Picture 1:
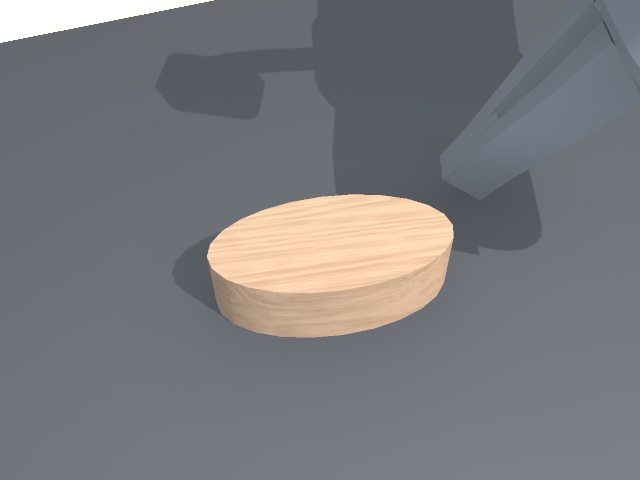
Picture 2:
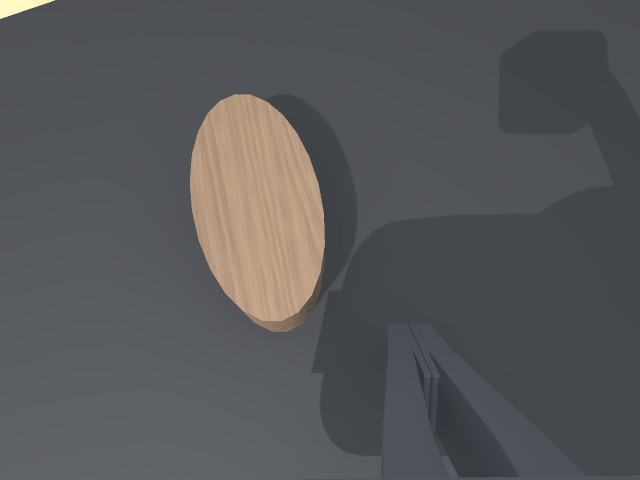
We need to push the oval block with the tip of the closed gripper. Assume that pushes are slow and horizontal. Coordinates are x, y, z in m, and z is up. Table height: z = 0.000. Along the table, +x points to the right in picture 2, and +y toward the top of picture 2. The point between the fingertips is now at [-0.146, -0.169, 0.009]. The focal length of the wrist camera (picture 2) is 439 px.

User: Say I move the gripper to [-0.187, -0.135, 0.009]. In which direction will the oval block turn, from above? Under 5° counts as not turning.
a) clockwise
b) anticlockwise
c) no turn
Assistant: a
